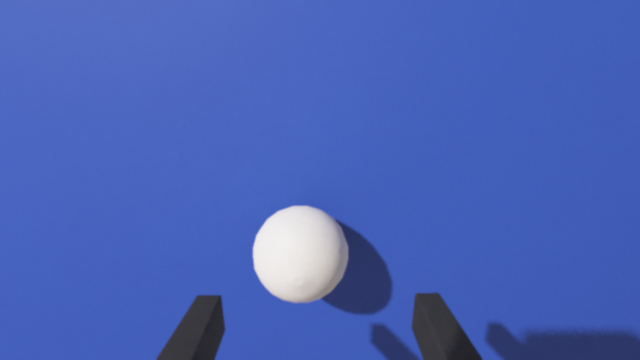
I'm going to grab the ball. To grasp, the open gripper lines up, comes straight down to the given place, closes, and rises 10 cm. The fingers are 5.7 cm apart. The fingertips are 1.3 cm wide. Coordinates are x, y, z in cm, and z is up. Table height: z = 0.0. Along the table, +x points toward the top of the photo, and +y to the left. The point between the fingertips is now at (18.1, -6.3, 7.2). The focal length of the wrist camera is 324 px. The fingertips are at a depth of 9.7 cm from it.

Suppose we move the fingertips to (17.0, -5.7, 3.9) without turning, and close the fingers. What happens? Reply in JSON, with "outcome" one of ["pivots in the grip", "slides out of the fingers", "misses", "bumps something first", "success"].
{"outcome": "slides out of the fingers"}

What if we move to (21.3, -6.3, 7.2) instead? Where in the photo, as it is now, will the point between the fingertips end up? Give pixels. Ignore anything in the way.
(318, 213)

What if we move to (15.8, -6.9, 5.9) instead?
(335, 340)
